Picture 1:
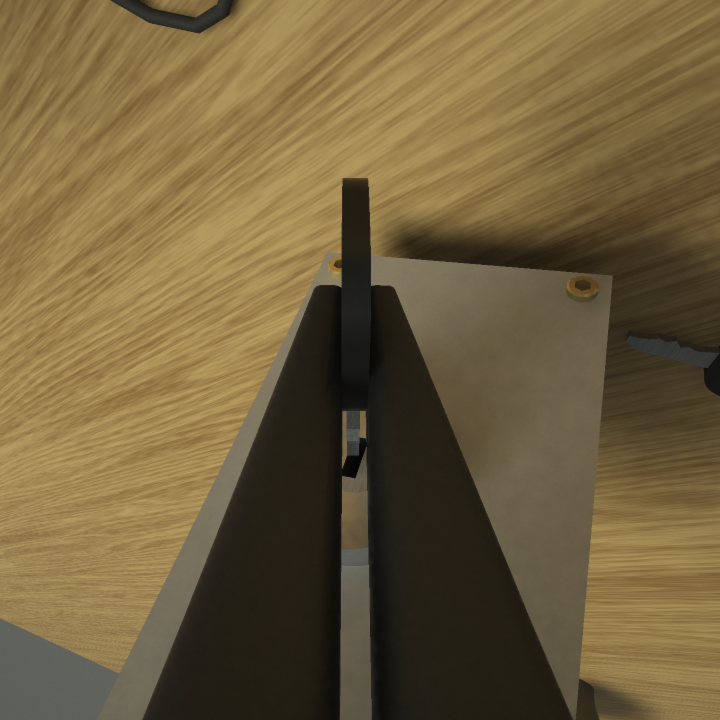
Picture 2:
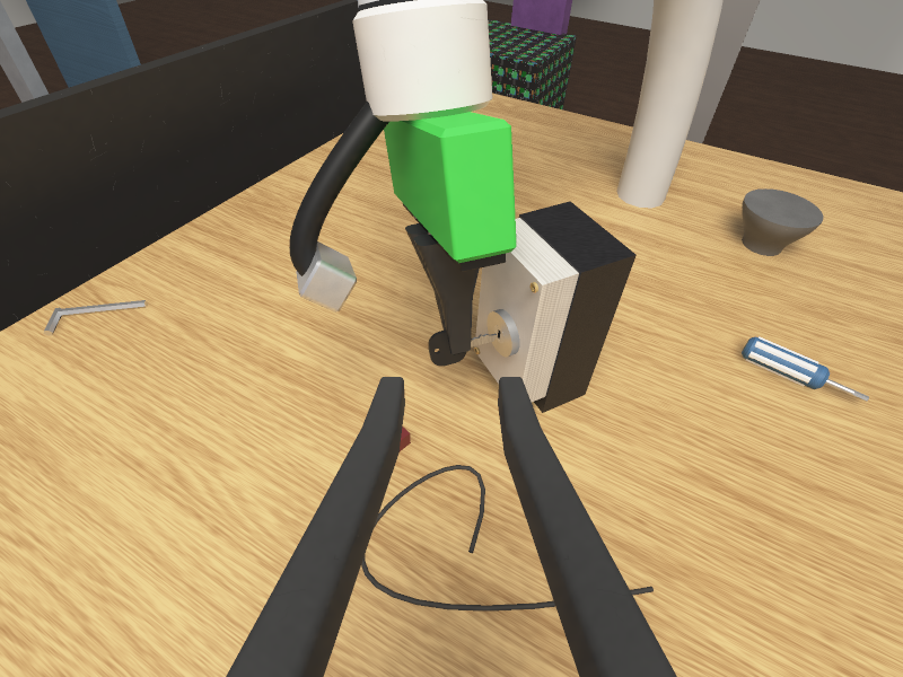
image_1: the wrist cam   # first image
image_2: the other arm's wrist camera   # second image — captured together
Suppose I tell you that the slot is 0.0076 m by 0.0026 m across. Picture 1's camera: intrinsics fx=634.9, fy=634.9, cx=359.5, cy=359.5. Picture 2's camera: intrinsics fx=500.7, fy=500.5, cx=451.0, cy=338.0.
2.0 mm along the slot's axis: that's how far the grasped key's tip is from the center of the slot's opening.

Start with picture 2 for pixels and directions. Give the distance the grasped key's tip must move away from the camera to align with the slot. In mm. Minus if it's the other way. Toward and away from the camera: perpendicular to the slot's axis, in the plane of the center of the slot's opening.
0.0
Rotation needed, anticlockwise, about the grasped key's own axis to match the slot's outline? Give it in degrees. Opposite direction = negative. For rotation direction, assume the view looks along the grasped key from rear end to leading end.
-18
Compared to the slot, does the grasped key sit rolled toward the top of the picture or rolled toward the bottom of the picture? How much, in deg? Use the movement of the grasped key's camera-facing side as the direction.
18 deg up
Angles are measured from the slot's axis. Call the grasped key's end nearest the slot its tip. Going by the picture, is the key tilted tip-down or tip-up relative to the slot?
tip-down
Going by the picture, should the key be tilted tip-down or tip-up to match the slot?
tip-up
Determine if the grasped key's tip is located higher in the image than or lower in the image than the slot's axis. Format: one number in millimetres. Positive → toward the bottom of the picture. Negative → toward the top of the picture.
0.0
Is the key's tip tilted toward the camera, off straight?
Yes.
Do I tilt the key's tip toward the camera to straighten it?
No.
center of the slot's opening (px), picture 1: (354, 456)
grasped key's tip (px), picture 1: (352, 450)
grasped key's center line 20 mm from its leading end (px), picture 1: (353, 369)
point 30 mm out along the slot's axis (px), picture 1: (317, 330)
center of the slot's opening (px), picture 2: (499, 334)
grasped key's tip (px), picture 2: (496, 335)
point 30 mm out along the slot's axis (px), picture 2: (458, 348)
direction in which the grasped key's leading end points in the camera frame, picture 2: [0.95, -0.23, 0.20]
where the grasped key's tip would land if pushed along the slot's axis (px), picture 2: (499, 334)
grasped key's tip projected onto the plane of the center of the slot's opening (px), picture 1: (354, 456)
